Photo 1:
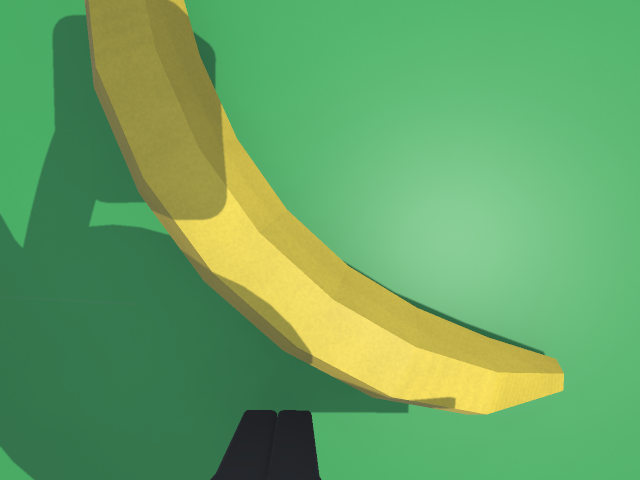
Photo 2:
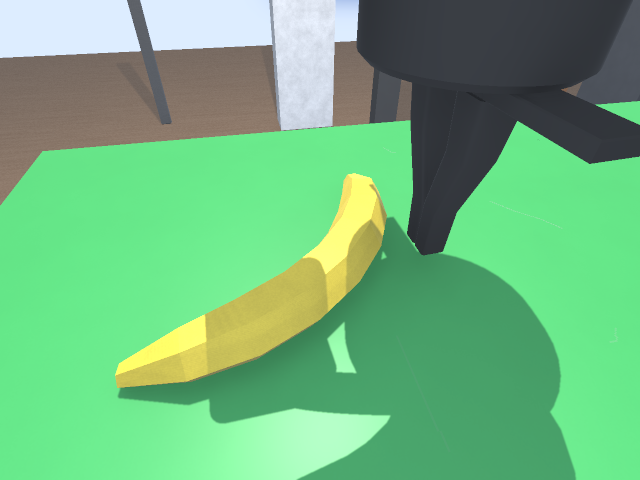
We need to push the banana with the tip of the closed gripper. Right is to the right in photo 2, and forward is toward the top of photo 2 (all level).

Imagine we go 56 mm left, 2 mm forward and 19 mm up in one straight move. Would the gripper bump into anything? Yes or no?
Yes
